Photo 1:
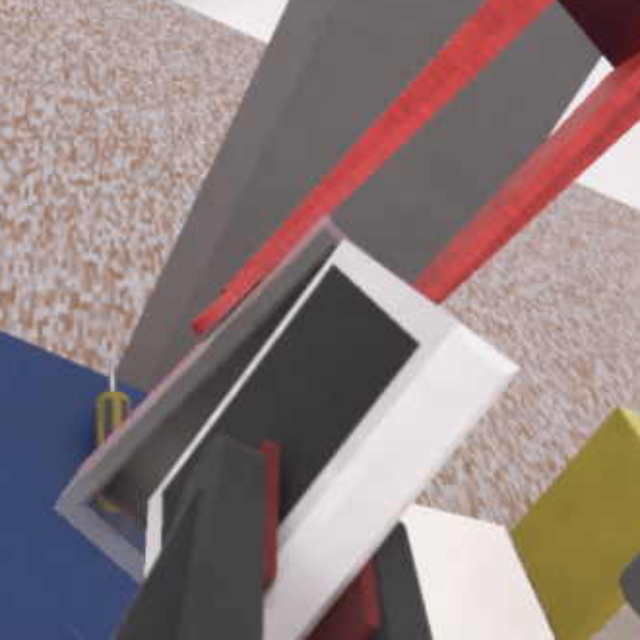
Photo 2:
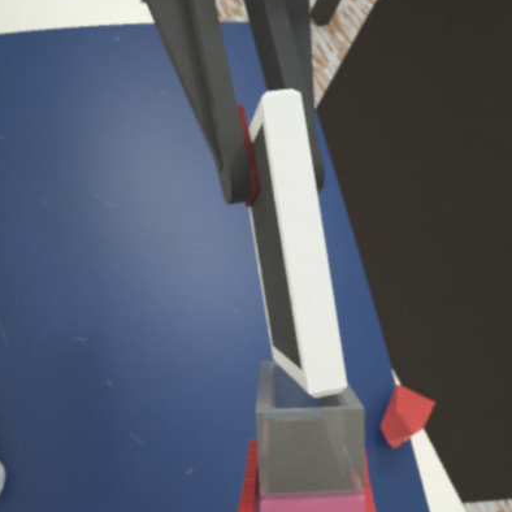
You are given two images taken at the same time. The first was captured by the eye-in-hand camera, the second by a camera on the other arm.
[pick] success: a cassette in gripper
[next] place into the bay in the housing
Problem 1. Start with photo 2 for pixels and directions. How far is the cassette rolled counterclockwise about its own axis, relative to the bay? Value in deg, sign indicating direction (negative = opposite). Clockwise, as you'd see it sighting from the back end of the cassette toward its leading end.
8

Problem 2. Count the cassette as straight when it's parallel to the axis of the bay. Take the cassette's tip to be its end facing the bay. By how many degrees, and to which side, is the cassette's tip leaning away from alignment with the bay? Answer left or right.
7 degrees, right

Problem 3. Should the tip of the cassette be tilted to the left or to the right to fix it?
The tip should be tilted to the left.

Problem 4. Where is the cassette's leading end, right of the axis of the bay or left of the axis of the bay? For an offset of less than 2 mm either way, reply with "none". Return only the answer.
none

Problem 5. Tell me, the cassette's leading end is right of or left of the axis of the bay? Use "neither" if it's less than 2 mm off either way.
neither

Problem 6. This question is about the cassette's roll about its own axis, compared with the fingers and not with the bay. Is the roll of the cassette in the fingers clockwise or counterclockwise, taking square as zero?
Clockwise

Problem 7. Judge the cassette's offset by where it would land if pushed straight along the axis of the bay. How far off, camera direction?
5.9 mm too close to the camera.

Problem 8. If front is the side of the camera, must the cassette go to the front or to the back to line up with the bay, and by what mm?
To the back, 5.9 mm.

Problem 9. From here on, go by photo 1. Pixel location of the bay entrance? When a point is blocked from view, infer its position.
(237, 411)

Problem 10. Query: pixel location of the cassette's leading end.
(262, 384)

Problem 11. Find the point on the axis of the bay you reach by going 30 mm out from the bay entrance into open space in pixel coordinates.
(230, 469)

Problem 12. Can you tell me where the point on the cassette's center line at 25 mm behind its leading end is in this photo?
(282, 442)

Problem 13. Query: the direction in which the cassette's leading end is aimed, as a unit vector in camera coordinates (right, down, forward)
[-0.12, -0.26, 0.96]

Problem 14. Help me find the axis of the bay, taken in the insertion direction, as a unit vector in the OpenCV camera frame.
[-0.03, -0.18, 0.98]

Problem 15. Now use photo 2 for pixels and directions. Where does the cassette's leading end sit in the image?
(304, 375)

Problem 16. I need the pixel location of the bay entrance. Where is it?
(301, 380)

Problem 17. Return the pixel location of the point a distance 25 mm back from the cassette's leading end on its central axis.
(286, 262)

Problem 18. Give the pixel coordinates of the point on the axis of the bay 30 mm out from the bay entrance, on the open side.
(297, 248)

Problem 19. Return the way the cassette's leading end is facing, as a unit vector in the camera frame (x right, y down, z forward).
[0.16, 0.99, 0.05]

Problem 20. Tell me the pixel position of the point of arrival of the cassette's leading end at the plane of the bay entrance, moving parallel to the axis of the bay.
(305, 385)

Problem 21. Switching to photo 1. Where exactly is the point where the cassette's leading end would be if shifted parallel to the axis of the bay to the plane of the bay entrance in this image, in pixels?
(262, 381)
